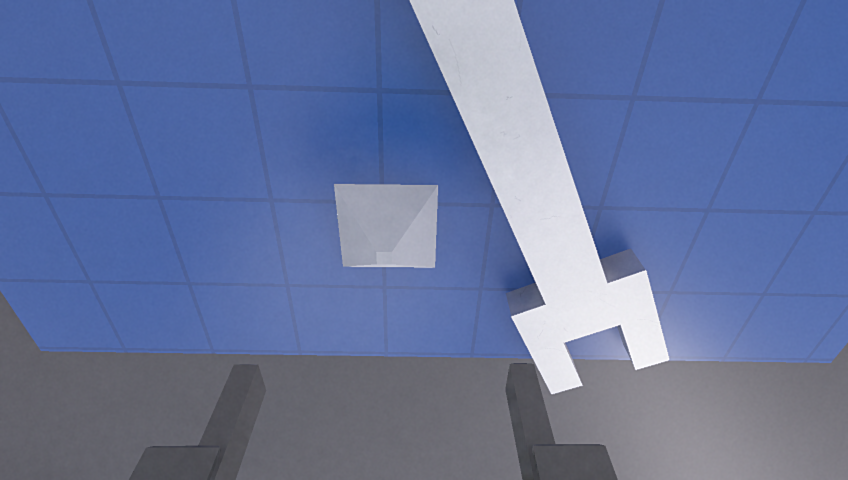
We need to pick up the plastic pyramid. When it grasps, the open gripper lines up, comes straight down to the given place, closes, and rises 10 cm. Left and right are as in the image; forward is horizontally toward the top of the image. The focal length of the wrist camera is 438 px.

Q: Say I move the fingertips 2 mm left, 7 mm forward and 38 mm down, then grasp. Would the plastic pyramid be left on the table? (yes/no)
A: yes

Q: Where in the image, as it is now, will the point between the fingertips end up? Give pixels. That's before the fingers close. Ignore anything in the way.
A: (385, 271)

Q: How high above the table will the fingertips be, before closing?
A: 24 mm

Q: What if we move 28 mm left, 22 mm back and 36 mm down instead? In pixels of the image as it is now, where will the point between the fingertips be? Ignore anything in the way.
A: (322, 333)

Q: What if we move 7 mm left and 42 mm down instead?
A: (374, 280)

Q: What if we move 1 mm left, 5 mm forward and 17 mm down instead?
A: (384, 317)

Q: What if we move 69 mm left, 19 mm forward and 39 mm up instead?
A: (10, 474)

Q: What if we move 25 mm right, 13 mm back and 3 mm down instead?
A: (466, 390)

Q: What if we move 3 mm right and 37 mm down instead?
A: (401, 288)
